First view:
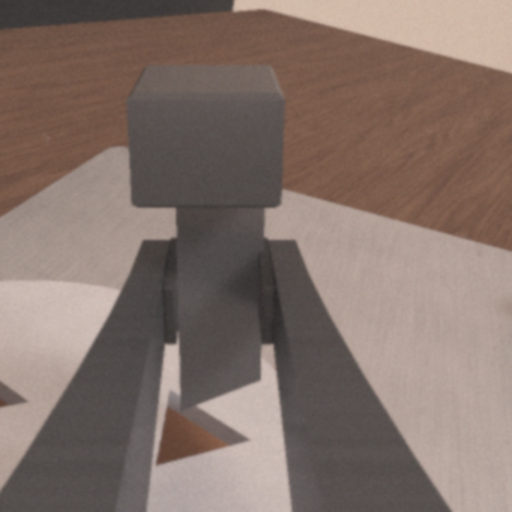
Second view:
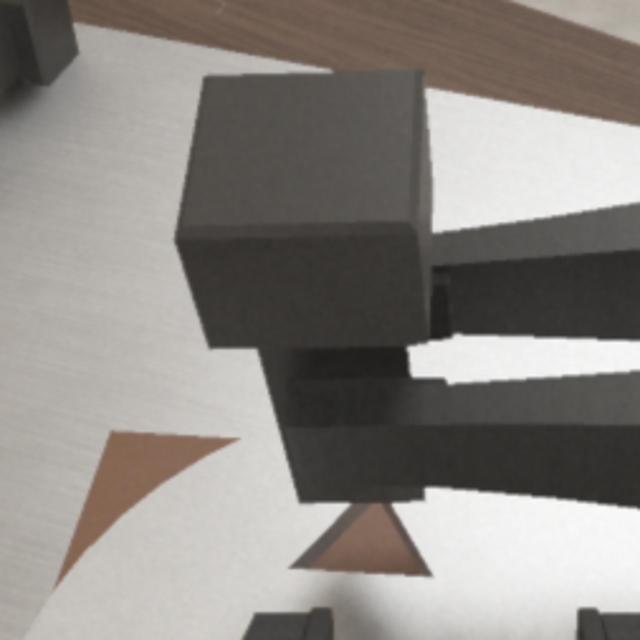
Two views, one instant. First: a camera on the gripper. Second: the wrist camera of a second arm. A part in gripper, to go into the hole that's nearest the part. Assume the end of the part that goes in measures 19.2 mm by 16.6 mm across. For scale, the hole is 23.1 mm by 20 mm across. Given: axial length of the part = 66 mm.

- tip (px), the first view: (208, 382)
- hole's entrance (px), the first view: (192, 430)
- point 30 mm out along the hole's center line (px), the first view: (213, 317)
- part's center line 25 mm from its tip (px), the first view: (208, 278)
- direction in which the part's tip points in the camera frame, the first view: [0.00, 0.95, 0.32]
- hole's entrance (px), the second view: (366, 540)
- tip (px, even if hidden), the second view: (364, 473)
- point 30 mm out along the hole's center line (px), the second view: (357, 405)
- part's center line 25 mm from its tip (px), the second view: (346, 372)
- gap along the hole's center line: 1.38 cm
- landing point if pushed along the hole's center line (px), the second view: (368, 532)
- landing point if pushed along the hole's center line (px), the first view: (199, 431)
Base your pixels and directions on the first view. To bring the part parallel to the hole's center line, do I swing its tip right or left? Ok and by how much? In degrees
9° left
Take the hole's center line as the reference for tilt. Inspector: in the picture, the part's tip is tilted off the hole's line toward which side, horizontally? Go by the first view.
Right
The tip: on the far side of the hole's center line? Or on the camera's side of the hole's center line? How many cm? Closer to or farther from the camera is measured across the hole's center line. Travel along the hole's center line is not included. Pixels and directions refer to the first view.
0.01 cm to the camera's side
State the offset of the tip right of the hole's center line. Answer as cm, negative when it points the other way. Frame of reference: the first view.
0.16
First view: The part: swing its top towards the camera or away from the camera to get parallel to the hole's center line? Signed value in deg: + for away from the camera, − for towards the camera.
-2
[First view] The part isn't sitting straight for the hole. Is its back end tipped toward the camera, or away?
Away
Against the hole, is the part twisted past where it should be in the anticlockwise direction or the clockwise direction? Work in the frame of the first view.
anticlockwise
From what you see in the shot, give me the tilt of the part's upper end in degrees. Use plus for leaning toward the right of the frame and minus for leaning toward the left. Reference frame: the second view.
-4°
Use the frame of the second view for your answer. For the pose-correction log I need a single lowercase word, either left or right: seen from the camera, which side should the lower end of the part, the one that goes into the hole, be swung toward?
left
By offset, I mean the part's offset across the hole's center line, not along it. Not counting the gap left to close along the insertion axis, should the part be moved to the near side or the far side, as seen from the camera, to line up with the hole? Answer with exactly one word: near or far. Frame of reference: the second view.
near
